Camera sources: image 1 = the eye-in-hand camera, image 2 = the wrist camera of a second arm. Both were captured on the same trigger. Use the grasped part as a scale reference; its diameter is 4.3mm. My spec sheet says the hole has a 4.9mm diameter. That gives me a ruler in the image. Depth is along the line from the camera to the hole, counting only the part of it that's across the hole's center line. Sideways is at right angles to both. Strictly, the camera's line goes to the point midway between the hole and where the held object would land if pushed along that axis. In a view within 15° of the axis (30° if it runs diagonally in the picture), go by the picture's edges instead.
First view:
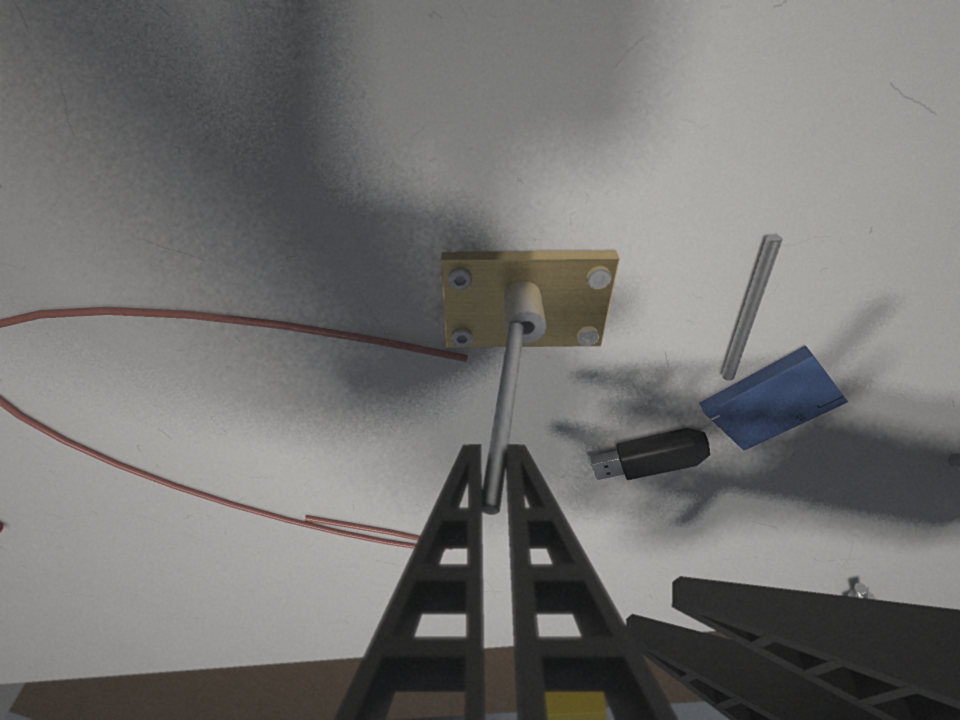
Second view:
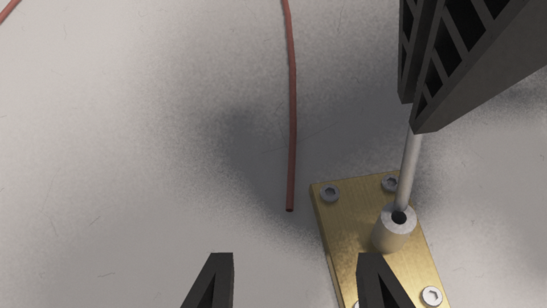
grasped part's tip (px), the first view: (516, 327)
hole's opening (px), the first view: (526, 327)
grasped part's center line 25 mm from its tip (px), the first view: (506, 395)
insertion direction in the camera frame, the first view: [0.00, -0.67, 0.75]
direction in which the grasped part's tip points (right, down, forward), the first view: [0.16, -0.71, 0.68]
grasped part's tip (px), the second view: (400, 206)
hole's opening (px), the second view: (398, 217)
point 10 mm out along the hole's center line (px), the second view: (407, 202)
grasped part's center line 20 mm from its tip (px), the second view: (408, 166)
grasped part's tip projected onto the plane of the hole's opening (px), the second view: (399, 208)
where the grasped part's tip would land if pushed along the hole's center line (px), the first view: (516, 324)

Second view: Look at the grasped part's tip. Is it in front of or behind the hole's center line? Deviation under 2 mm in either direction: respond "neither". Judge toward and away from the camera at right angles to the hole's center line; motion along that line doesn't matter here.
behind

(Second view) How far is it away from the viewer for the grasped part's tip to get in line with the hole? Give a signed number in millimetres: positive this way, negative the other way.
-2.8

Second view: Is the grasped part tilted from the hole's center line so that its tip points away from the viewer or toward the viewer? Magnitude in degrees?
toward, 4°

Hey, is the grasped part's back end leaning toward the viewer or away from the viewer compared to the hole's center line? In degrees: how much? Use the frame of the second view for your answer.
away, 4°

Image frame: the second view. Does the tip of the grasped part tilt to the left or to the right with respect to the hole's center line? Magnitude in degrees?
right, 9°

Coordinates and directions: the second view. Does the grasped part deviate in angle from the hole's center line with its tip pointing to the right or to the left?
right

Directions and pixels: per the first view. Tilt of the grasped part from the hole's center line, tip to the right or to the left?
right

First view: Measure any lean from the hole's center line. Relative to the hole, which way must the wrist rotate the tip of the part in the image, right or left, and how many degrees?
Left, 9 degrees
